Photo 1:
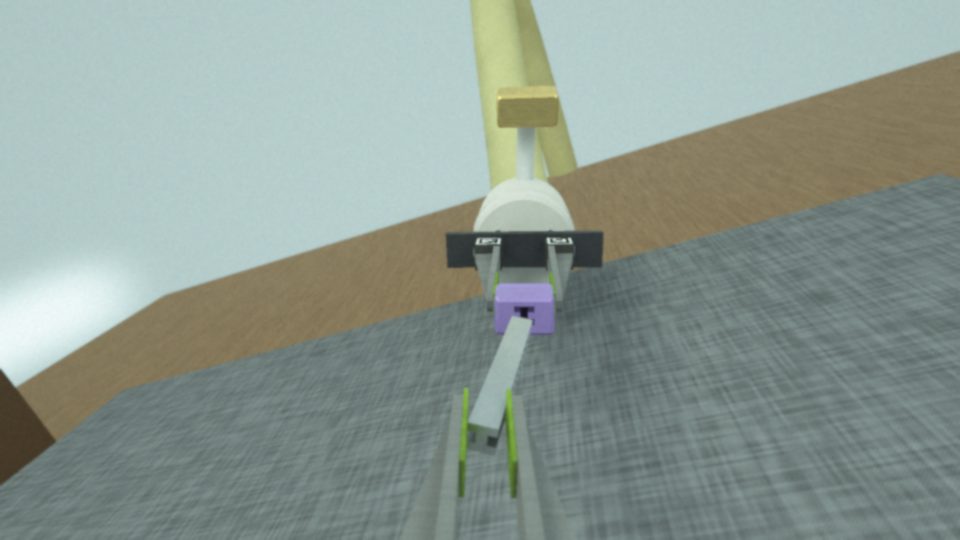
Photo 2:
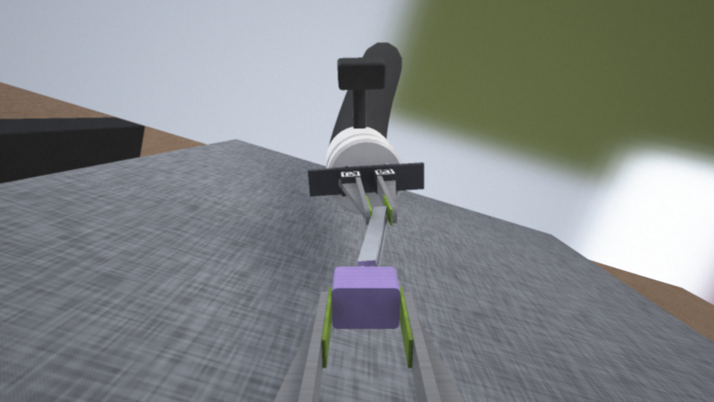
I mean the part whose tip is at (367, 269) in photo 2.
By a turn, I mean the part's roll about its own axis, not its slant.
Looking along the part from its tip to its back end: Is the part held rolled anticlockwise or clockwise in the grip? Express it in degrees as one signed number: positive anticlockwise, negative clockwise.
+5.7
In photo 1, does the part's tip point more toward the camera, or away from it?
Away
